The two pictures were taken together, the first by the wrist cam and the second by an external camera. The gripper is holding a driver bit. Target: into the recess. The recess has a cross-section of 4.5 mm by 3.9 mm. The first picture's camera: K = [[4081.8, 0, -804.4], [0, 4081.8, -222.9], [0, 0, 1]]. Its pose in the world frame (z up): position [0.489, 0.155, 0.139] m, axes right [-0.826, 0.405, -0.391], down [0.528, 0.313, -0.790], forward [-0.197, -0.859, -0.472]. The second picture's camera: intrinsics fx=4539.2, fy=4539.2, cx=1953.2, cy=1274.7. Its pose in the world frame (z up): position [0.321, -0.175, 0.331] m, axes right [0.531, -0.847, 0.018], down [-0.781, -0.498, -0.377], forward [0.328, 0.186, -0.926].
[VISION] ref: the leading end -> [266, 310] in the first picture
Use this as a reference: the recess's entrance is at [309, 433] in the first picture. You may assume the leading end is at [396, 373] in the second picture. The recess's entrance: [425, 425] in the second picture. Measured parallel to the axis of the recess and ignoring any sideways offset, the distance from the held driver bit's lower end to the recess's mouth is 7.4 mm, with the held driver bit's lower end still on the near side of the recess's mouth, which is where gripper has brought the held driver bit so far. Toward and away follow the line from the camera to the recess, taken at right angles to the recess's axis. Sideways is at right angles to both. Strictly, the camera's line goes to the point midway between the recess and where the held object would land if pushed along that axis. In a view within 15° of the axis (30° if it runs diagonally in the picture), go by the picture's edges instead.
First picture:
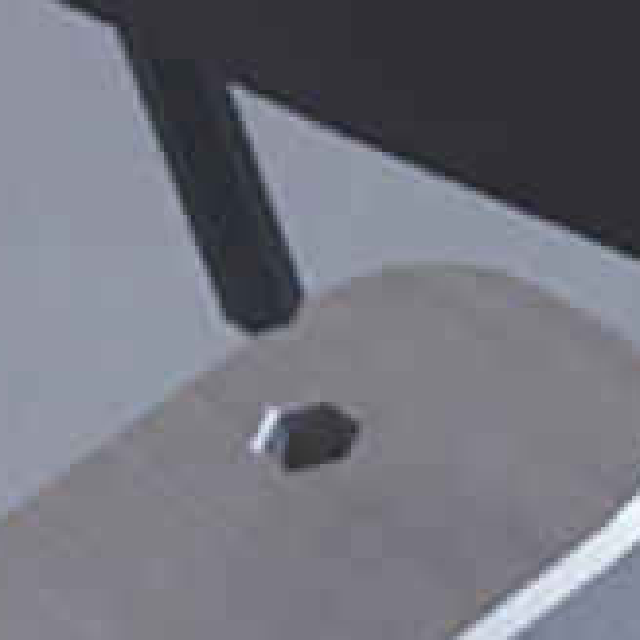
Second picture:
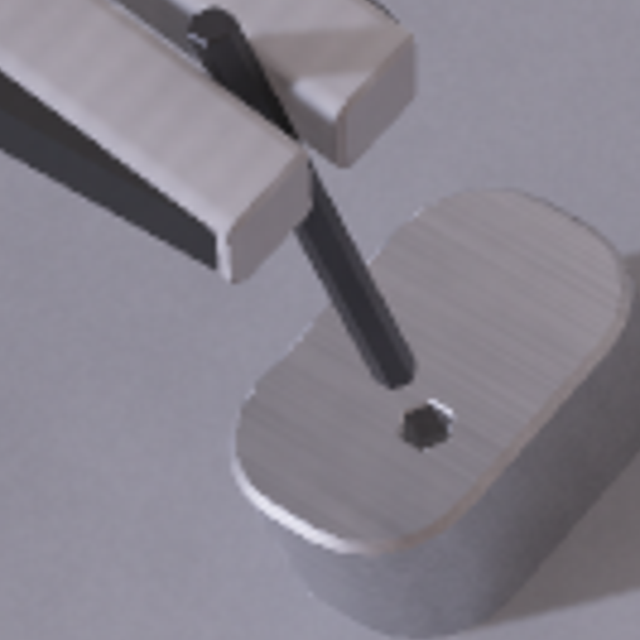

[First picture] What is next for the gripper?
It's lined up and straight, so slide it straight in.
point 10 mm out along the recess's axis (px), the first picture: [246, 263]
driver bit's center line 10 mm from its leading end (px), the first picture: [201, 133]
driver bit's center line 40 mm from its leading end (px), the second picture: [228, 58]
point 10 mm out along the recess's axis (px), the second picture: [388, 355]
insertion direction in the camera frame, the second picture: [-0.02, 0.38, 0.93]
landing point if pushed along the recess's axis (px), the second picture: [423, 424]
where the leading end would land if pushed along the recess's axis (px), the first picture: [311, 435]
